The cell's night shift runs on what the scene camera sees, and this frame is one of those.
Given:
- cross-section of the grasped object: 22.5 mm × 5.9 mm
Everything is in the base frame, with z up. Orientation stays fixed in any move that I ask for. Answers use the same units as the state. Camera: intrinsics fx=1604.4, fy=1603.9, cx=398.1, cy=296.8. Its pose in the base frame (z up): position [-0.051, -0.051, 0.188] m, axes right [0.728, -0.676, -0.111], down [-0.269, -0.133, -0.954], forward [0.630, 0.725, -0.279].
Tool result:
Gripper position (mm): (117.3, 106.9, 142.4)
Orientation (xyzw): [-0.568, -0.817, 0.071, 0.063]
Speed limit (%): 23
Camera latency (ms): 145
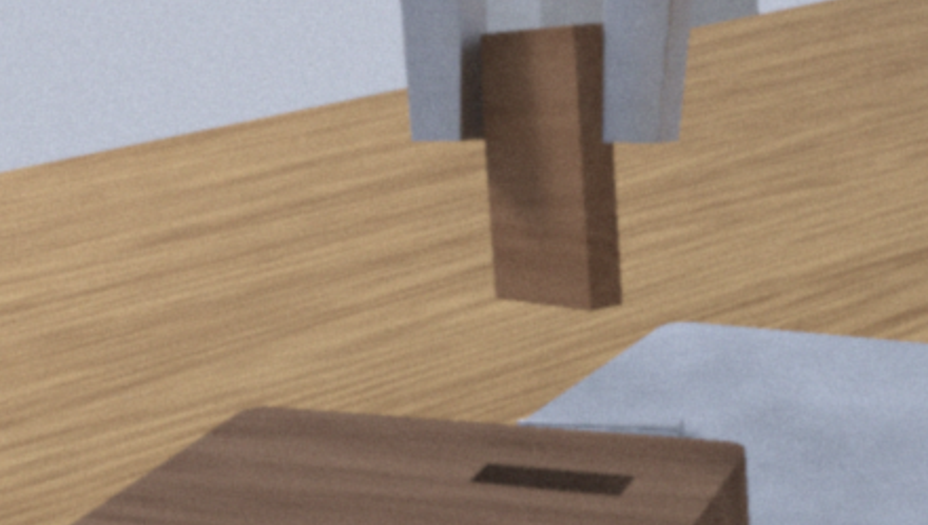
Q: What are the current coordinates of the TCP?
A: (117.3, 106.9, 142.4)

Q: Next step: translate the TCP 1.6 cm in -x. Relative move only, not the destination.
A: (-16.0, 0.0, 0.0)

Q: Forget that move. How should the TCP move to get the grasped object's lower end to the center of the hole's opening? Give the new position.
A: (109.6, 104.0, 117.5)
